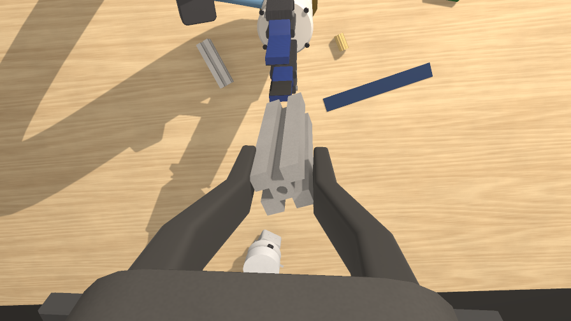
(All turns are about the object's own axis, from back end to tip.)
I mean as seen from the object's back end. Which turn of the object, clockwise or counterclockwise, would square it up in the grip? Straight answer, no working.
clockwise
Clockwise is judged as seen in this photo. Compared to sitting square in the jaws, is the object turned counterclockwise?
yes
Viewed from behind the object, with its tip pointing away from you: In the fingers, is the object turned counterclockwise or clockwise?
counterclockwise
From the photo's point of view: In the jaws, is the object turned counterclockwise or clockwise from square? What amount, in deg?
counterclockwise, 20 deg
